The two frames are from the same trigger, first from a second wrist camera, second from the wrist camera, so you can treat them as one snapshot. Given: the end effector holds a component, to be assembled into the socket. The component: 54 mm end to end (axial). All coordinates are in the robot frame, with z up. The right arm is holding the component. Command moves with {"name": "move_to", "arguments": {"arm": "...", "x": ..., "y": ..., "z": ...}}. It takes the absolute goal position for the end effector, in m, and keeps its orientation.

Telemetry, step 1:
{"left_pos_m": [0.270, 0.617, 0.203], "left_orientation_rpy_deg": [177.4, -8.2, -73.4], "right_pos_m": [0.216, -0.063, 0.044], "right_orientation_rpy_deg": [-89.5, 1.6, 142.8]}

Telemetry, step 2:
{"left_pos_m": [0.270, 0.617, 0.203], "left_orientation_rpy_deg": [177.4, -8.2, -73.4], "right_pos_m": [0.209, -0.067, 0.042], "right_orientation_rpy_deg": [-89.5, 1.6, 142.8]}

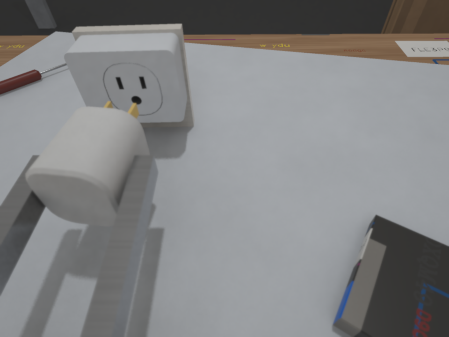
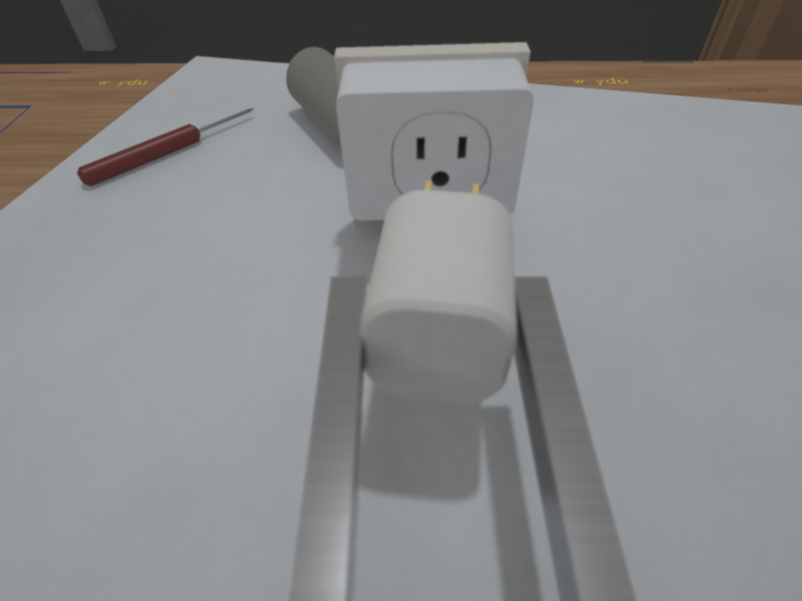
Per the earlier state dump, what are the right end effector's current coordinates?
[0.209, -0.067, 0.042]
